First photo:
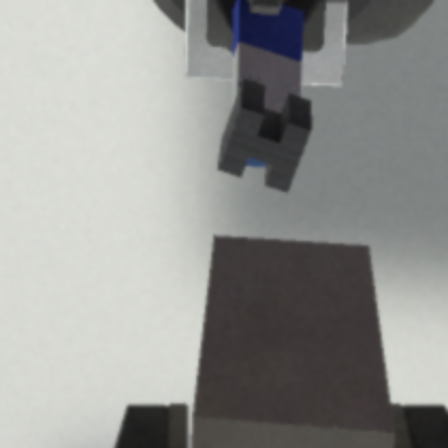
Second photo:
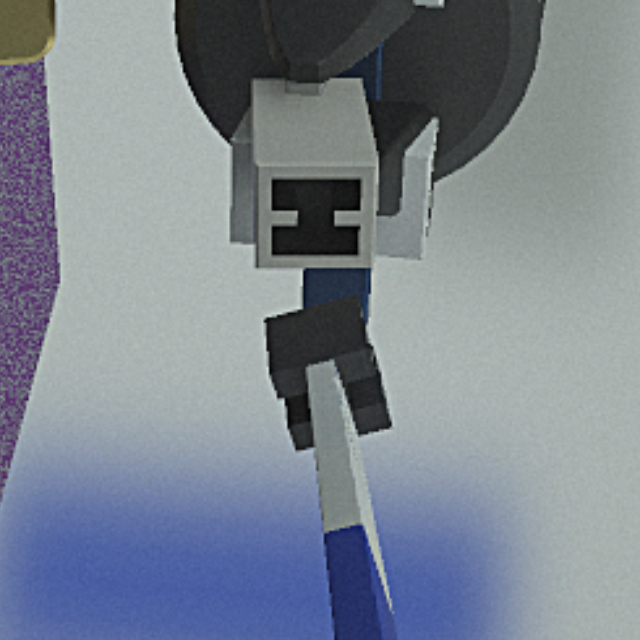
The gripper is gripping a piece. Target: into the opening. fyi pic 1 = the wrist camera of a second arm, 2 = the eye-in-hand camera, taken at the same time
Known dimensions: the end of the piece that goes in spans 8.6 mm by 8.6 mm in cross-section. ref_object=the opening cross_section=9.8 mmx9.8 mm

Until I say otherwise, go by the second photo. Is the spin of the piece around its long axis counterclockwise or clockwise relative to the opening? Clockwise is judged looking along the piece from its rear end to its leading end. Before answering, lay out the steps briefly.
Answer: Across its leading end, its midline runs from [279, 354] to [366, 331]
Matched to the opening, that would run from [277, 343] to [367, 342]
So it's rolled about 16° counterclockwise
Answer: Counterclockwise
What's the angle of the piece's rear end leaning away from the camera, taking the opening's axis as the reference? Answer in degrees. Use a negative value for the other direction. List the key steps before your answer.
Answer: If it were straight, the piece would be seen about 34° from end-on
It's seen about 34° from end-on
Its rear end leans 34 - 34 = 0°
Answer: 0
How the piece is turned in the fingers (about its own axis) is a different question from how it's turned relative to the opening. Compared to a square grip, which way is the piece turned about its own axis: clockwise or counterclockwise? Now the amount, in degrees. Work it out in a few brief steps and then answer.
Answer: Across its leading end, its midline runs from [279, 354] to [366, 331]
Square in the fingers, that would run from [277, 343] to [367, 342]
So it's rolled about 16° counterclockwise
Answer: Counterclockwise, 16 deg
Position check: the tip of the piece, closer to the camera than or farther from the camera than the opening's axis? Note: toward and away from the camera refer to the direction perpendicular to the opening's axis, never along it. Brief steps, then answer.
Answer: The second photo: leading end at [322, 342], opening at [315, 218]
The first photo: leading end at [264, 150], opening at [287, 304]
Let g be the gap along the axis, d the offset away from the second photo's camera, and s the offset to the right in the second photo
s ≈ -0.7 mm
In the second photo it looks 11.4 mm out along the axis: 0.48 g + 0.88 d = 11.4
In the first photo it looks 16.7 mm out along the axis: 0.55 g - 0.14 d - 0.82 s = 16.7
Solving: g = 28.6 mm, d = -2.7 mm
Answer: Closer
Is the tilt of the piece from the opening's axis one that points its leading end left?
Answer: Yes
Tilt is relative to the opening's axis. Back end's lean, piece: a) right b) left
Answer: a
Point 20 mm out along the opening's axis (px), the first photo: [286, 196]
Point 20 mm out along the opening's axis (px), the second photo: [326, 315]
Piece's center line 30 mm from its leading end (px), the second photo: [359, 577]
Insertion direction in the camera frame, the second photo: [0.00, -0.45, 0.89]
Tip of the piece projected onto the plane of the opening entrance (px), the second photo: [307, 197]
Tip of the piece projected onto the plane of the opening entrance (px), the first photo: [258, 293]
